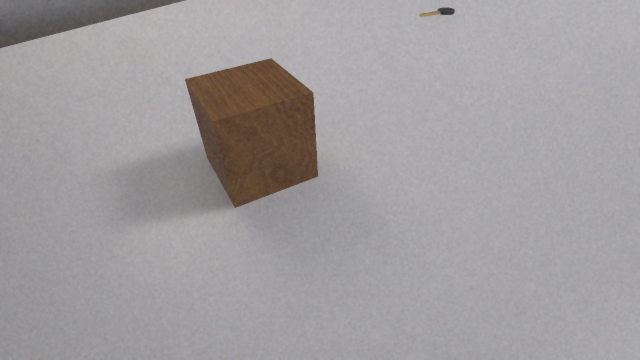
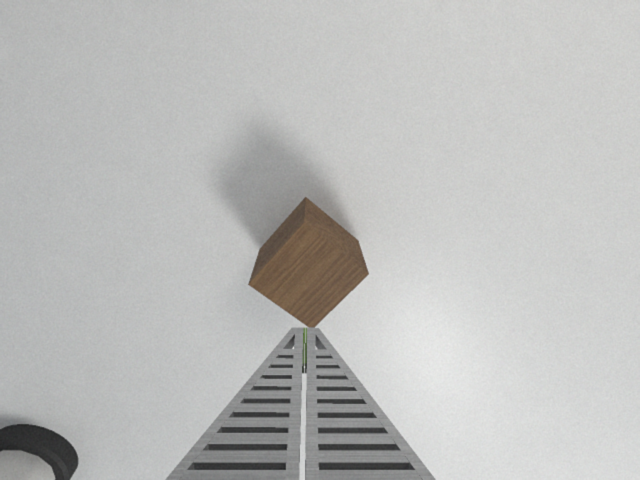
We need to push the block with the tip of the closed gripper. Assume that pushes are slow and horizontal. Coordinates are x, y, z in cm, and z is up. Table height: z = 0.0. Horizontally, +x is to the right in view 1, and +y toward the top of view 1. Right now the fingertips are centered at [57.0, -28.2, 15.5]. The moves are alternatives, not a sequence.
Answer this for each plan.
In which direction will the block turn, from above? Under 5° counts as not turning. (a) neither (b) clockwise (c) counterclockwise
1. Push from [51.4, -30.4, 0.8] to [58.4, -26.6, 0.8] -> b
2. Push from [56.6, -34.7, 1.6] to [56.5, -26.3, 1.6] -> b
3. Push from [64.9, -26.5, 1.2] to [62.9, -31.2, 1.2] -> b
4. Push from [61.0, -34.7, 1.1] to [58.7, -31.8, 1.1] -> b
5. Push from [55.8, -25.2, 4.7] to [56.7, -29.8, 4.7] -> c
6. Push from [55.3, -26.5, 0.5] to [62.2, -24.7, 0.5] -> b
